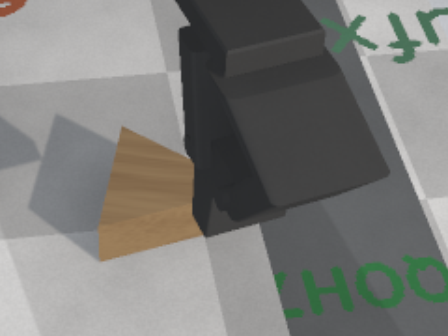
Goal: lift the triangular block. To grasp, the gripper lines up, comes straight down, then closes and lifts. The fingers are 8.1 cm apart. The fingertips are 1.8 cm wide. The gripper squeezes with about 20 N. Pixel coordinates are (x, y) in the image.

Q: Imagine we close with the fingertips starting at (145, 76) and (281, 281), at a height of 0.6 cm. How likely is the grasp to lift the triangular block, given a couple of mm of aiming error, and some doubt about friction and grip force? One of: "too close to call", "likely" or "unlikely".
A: too close to call
